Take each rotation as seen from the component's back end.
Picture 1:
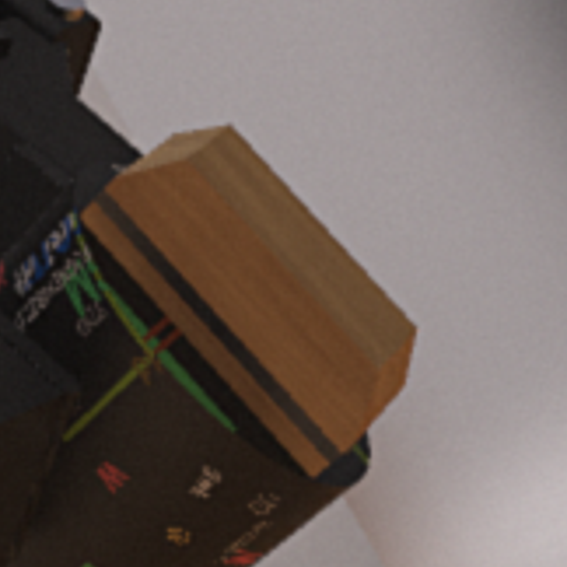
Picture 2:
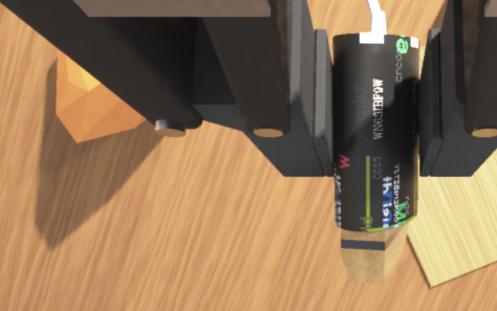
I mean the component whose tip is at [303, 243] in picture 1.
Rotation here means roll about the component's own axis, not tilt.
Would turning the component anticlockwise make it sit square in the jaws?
yes
